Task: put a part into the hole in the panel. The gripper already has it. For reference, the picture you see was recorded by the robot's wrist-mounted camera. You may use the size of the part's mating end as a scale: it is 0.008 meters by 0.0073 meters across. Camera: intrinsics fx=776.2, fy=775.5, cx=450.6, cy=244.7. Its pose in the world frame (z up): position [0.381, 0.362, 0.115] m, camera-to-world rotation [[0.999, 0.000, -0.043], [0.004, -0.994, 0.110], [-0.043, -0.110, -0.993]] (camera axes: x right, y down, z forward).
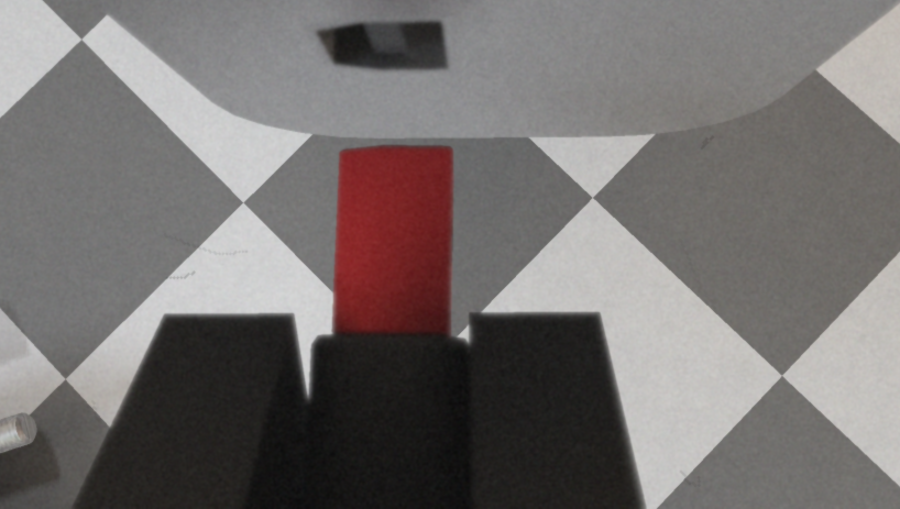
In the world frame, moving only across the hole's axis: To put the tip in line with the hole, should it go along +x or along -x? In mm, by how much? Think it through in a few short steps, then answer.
Move right ≈ -1.1 mm, along [0.99, 0.00, -0.12]
Move to the far side ≈ -3.9 mm, along [-0.12, 0.00, -0.99]
x: -1.1 × 0.99 + -3.9 × -0.12 = -0.6 mm
So: -x, 0.6 mm
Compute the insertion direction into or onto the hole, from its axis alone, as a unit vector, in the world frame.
[0.00, 1.00, 0.00]
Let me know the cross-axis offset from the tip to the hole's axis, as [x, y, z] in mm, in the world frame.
[-0.6, 0.0, 4.0]
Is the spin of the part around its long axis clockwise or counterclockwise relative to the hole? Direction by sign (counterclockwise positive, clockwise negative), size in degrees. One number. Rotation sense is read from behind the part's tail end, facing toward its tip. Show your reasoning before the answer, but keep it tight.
Across its tip, its midline runs from [345, 160] to [453, 162]
Matched to the hole, that would run from [346, 160] to [453, 161]
So it's rolled about 2° clockwise
So: -2
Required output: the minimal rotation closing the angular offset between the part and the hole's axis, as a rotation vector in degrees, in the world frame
[3, 0, 1]
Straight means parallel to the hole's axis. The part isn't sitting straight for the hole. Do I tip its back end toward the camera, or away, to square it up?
Away
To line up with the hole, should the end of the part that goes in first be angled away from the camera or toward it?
toward
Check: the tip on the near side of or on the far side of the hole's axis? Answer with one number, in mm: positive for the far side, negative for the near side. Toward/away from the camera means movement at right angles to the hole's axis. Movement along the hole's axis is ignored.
+3.9
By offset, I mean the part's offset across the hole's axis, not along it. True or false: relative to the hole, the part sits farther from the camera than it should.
True
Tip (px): [399, 161]
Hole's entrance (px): [385, 47]
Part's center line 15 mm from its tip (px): [392, 385]
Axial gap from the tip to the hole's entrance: 6.5 mm
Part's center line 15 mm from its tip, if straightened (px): [397, 385]
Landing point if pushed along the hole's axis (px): [400, 68]
